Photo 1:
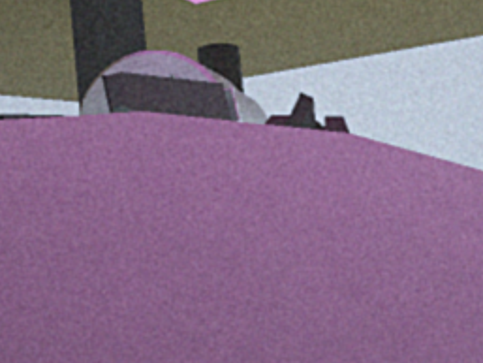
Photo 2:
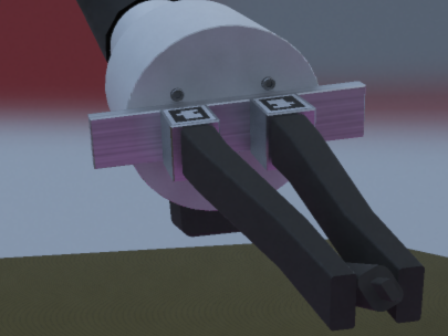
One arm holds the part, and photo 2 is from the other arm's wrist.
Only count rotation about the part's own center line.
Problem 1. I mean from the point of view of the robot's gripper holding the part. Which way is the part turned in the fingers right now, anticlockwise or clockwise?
clockwise
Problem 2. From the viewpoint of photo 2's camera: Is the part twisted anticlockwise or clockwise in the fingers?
anticlockwise
